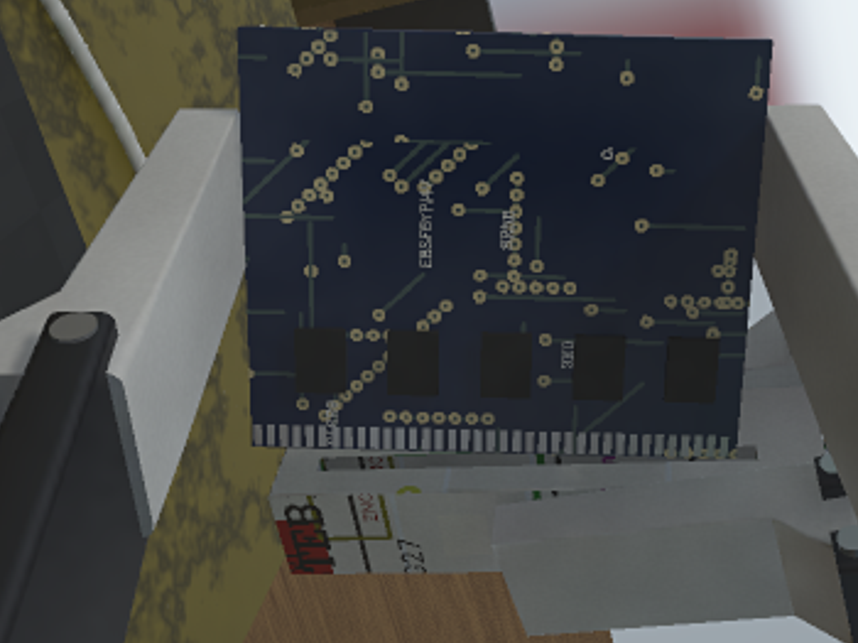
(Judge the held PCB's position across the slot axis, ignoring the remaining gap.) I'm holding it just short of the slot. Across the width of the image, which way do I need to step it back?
To the right.
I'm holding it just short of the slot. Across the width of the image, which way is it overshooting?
To the left.
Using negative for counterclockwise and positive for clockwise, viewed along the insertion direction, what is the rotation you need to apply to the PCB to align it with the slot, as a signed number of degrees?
+6°
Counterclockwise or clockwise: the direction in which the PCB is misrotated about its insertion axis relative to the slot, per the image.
counterclockwise
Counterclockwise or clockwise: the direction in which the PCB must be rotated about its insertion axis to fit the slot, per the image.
clockwise
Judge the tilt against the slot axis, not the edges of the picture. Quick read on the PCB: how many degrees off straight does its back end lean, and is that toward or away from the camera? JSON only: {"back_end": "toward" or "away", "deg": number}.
{"back_end": "away", "deg": 12}
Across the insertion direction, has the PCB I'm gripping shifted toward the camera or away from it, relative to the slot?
It has shifted toward the camera.
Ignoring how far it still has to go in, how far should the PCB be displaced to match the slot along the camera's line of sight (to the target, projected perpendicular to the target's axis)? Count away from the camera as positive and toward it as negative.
+14.3 mm
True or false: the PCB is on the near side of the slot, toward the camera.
True
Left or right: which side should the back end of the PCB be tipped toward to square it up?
Left
